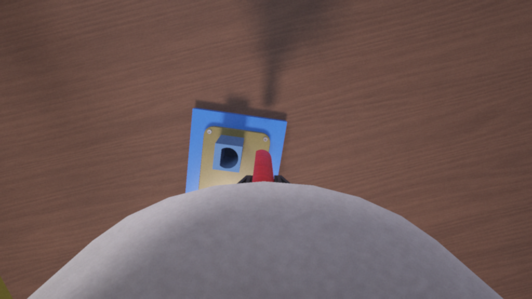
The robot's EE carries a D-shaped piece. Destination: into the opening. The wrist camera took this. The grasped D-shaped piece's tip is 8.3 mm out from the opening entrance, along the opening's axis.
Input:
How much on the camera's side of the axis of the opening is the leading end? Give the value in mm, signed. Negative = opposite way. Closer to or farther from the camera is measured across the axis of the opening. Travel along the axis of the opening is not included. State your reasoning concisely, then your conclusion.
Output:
Leading end at [261, 159], opening at [227, 158]
Gap along the axis ≈ 8.3 mm
Pushed straight in, it lands at [261, 156]
Its miss has a component of 5.8 px towards the camera
Scale that way ≈ 1.14 px/mm
Offset = 5.8 / 1.14 = 5.1 mm
Answer: +5.1
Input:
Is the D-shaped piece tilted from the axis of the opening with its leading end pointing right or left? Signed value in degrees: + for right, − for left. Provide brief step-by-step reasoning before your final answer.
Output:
Leading end at [261, 159]
30 mm back along its center line: [261, 170]
If it were straight, that would be at [263, 170]
The difference has a component of 1.7 px left
At about 1.43 px/mm, that's 1.7 / 1.43 = 1.2 mm
Its back end leans asin(1.2 / 30) = 2° that way, so its leading end points right
Answer: +2
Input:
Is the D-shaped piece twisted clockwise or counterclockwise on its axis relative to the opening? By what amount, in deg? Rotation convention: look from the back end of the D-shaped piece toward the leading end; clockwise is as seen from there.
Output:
counterclockwise, 9°
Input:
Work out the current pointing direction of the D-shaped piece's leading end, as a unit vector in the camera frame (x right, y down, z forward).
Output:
[0.01, -0.22, 0.98]
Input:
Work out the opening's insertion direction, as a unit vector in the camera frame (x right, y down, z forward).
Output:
[-0.03, -0.23, 0.97]
